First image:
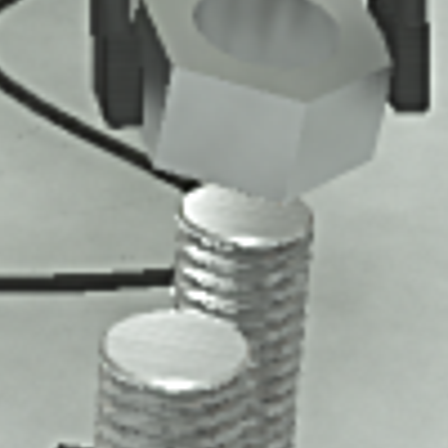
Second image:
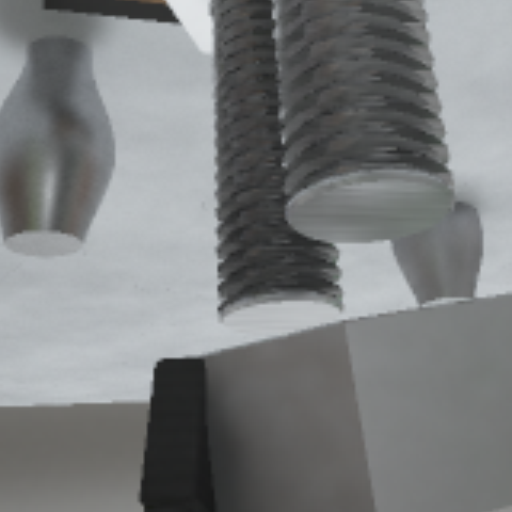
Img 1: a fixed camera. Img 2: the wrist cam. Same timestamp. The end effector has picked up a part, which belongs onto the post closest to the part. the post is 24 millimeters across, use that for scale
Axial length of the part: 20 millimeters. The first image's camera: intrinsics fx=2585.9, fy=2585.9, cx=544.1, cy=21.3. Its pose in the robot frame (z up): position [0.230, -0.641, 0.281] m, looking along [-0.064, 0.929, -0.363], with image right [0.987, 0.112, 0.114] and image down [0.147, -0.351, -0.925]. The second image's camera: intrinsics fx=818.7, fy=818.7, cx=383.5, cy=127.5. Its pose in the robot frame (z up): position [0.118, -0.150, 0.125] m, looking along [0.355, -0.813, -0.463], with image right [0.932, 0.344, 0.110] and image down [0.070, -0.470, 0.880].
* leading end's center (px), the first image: (246,125)
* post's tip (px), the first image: (246,209)
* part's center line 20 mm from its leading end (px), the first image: (267,27)
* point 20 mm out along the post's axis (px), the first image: (255,103)
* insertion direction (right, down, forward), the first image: [-0.11, 0.92, 0.36]
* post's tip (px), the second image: (371,214)
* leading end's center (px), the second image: (376,324)
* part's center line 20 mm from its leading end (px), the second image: (407,496)
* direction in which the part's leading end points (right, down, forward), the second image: [-0.18, -0.94, 0.28]
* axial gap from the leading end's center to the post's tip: 15.2 mm
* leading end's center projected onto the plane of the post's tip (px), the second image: (364,211)
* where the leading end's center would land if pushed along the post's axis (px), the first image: (240,206)
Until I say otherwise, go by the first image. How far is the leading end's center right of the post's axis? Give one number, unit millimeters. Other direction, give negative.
-1.2
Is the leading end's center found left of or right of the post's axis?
left
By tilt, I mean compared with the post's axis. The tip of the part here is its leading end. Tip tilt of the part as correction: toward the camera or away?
As correction, the tip should be tilted 10° toward the camera.
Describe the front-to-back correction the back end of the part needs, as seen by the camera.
Leaning away from the camera
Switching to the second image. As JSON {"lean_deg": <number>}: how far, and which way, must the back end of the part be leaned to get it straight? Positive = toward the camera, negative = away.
{"lean_deg": 11}
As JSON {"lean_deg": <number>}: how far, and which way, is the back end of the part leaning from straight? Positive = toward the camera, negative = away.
{"lean_deg": -11}
